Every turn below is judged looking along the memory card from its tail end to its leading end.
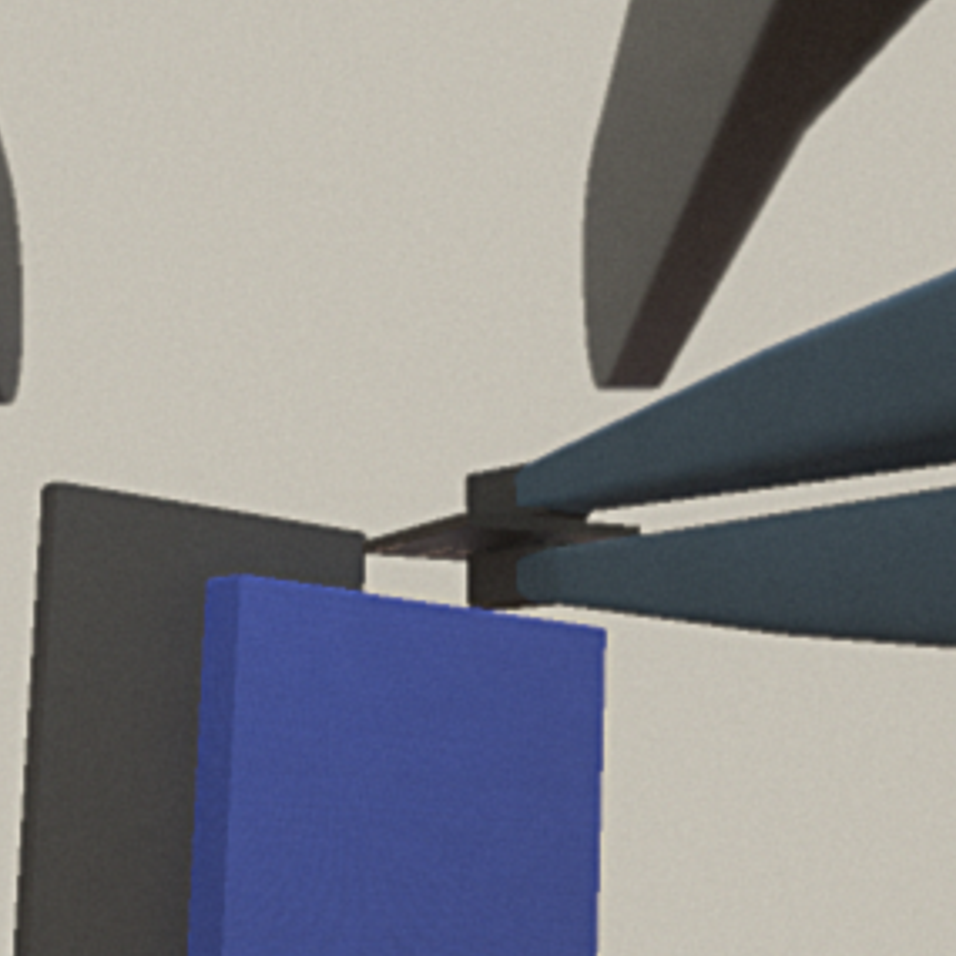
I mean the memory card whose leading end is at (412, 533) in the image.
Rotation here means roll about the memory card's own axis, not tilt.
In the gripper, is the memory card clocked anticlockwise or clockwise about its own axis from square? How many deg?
Clockwise, 4°
